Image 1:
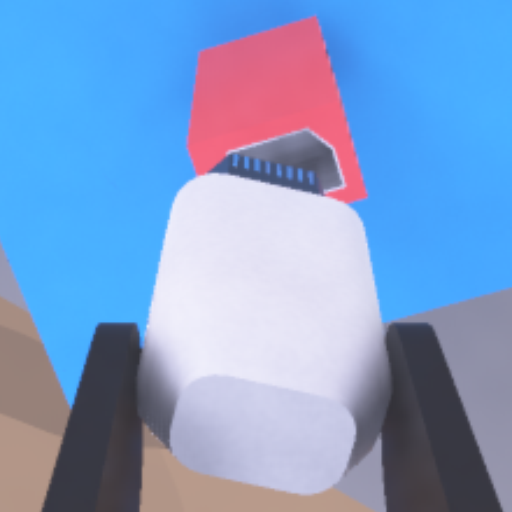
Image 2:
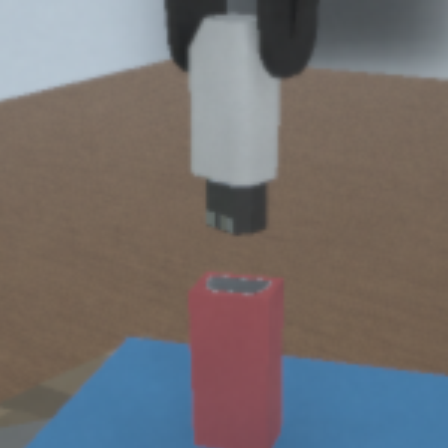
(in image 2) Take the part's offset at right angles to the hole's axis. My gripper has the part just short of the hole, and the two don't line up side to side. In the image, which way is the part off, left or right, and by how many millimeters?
Left, 1 mm
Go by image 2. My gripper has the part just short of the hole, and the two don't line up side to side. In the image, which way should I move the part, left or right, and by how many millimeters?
Right, 1 mm
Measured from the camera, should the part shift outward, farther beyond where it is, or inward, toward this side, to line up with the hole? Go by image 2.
Outward
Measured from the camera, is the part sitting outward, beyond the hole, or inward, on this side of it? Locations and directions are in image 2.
Inward
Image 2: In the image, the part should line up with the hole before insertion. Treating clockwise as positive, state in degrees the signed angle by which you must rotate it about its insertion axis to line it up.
-31°
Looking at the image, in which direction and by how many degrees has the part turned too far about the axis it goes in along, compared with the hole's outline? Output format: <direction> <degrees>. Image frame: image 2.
clockwise 31
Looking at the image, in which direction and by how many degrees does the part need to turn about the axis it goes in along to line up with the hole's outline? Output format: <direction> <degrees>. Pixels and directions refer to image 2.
counterclockwise 31
